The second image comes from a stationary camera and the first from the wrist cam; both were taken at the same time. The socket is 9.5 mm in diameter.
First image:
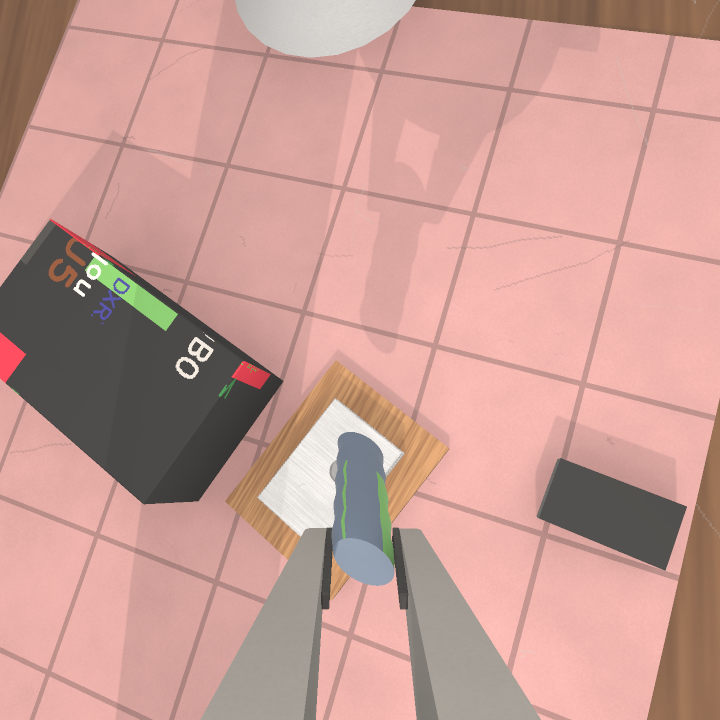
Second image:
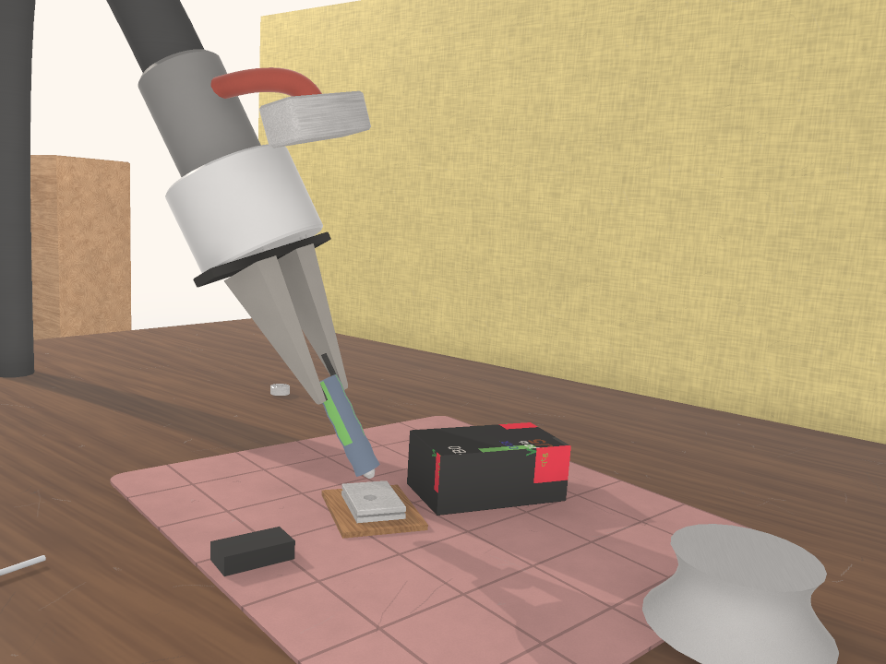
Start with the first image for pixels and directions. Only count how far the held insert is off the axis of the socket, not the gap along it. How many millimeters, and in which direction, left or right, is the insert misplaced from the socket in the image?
12 mm, right
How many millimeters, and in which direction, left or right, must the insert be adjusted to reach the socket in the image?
12 mm, left
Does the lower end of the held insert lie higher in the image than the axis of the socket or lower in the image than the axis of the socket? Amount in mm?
higher, 9 mm
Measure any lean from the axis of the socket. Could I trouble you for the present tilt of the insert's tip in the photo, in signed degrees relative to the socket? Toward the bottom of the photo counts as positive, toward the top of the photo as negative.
-26°
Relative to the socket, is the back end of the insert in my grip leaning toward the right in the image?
Yes
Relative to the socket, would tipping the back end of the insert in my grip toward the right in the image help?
No
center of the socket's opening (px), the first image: (341, 471)
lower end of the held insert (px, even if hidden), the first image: (360, 444)
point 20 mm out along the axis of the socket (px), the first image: (328, 469)
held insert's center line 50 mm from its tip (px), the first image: (362, 514)
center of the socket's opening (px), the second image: (370, 497)
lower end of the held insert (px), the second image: (371, 477)
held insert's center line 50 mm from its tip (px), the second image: (339, 410)
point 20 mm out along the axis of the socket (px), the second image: (371, 470)
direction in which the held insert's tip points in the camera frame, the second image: [0.41, 0.91, 0.08]
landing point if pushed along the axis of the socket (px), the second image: (370, 505)
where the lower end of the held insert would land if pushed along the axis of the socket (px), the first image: (371, 448)
